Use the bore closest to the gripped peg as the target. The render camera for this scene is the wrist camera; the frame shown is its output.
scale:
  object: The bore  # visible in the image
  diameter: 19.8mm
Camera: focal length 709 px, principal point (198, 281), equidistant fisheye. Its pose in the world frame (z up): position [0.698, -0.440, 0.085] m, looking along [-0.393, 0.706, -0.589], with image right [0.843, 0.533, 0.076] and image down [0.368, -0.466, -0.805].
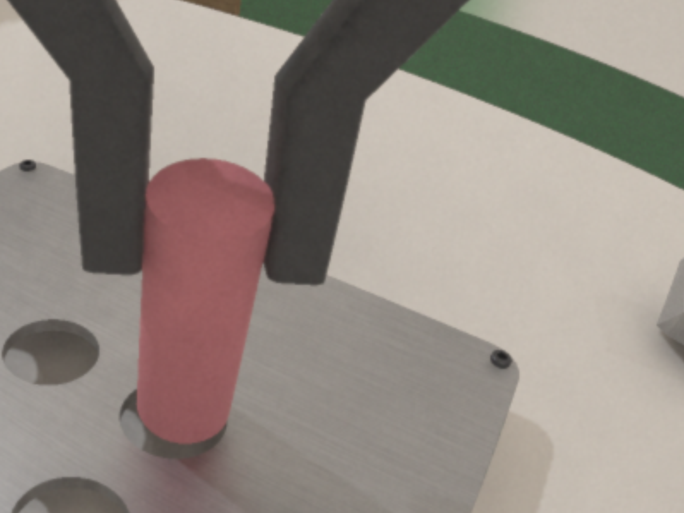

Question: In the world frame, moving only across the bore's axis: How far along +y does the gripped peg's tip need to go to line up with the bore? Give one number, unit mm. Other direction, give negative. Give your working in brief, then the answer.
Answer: Move right ≈ -1.6 mm, along [0.87, 0.50, 0.00]
Move to the far side ≈ -0.3 mm, along [-0.50, 0.87, 0.00]
y: -1.6 × 0.5 + -0.3 × 0.87 = -1.1 mm
Answer: -1.1
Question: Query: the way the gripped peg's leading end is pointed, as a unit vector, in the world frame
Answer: [-0.10, 0.13, -0.99]
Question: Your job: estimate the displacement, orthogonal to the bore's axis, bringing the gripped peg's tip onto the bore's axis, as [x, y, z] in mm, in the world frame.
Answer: [-1.3, -1.1, 0.0]
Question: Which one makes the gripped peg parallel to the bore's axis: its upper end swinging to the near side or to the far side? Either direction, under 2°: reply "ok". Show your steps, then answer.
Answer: Leading end at (183, 403)
30 mm back along its center line: (198, 288)
If it were straight, that would be at (196, 266)
The difference has a component of 19.7 px to the near side
At about 3.9 px/mm, that's 19.7 / 3.9 = 5.1 mm
Its upper end leans asin(5.1 / 30) = 10° that way, so its leading end points to the far side
Answer: far side
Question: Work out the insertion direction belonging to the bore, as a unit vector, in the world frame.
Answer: [0.00, 0.00, -1.00]
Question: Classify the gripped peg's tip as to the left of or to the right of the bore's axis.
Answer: right
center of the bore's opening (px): (173, 417)
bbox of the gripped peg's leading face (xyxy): [136, 366, 230, 443]
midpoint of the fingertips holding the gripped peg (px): (203, 253)
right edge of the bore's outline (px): (227, 421)
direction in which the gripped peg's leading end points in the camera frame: [-0.09, 0.69, 0.72]
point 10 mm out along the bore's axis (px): (176, 378)
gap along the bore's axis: 3.6 mm
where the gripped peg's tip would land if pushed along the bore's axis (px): (182, 416)
